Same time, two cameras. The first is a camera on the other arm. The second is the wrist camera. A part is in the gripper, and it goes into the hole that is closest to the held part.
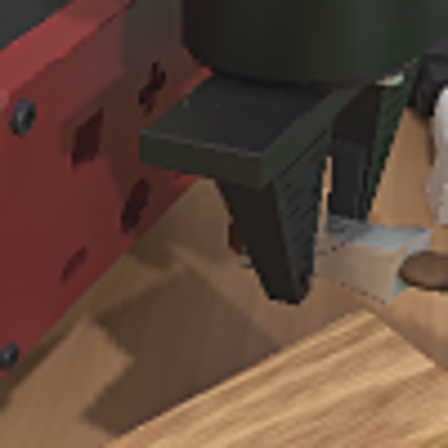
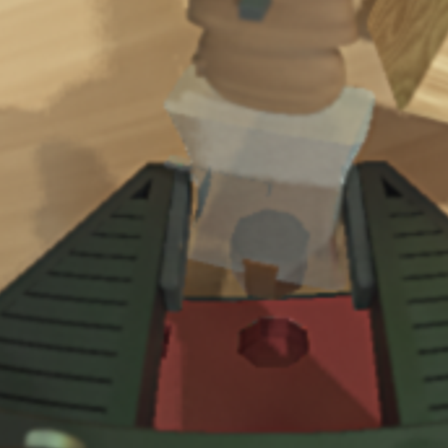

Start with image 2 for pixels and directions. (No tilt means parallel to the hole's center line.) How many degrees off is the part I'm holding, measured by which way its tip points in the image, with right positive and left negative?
-2°
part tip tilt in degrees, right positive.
-2
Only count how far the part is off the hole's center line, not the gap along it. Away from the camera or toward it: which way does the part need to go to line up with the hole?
away
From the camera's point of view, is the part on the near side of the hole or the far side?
The near side.
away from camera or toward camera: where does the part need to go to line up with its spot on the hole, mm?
away from camera, 5 mm
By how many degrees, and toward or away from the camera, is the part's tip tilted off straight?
10 degrees, away from the camera.
